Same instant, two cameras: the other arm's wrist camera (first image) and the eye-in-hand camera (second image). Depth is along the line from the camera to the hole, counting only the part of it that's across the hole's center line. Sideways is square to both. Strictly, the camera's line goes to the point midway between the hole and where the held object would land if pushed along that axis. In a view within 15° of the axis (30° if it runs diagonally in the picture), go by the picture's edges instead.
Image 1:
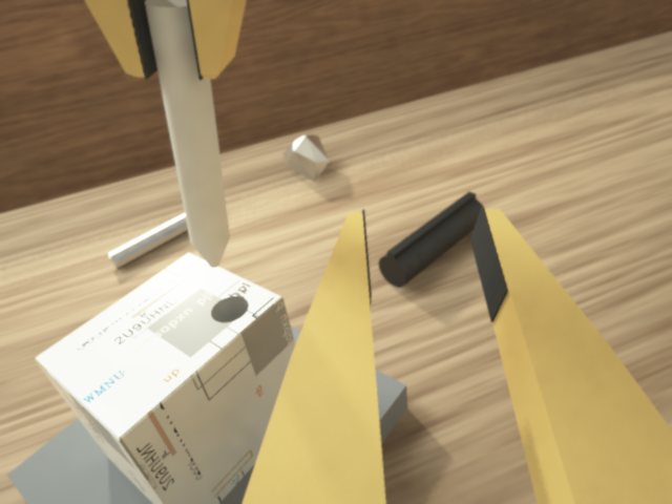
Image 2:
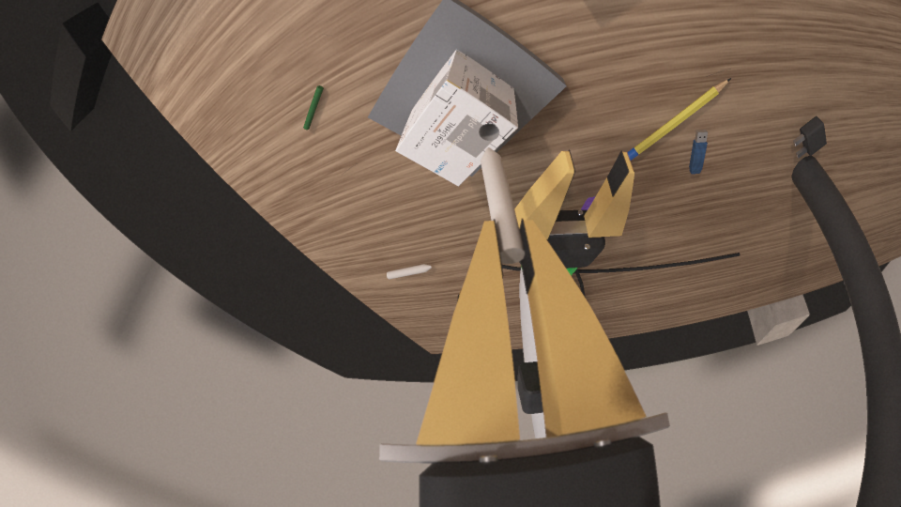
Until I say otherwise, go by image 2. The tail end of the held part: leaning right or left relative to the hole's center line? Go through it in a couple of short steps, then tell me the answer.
Leading end at [488, 149]
50 mm back along its center line: [502, 211]
If it were straight, that would be at [485, 210]
The difference has a component of 16.5 px right
At about 2.08 px/mm, that's 16.5 / 2.08 = 7.9 mm
Its tail end leans asin(7.9 / 50) = 9° that way, so its leading end points left
So: right
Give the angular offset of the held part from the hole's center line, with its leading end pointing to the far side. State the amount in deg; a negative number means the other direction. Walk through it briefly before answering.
Leading end at [488, 149]
50 mm back along its center line: [502, 211]
If it were straight, that would be at [485, 210]
The difference has a component of 0.9 px to the far side
At about 1.45 px/mm, that's 0.9 / 1.45 = 0.6 mm
Its tail end leans asin(0.6 / 50) = 1° that way, so its leading end points to the near side
So: -1
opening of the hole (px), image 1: [229, 309]
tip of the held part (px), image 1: [214, 265]
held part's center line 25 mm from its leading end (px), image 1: [203, 198]
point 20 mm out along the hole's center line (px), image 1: [213, 263]
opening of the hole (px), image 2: [489, 132]
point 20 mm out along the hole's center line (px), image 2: [488, 150]
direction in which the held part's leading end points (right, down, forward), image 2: [-0.04, -0.80, 0.59]
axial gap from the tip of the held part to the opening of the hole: 19.4 mm
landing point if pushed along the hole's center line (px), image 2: [489, 132]
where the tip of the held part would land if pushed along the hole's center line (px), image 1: [229, 308]
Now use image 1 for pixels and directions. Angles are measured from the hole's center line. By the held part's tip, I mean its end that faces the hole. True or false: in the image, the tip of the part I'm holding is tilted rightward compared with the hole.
False
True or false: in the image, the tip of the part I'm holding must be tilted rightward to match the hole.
True
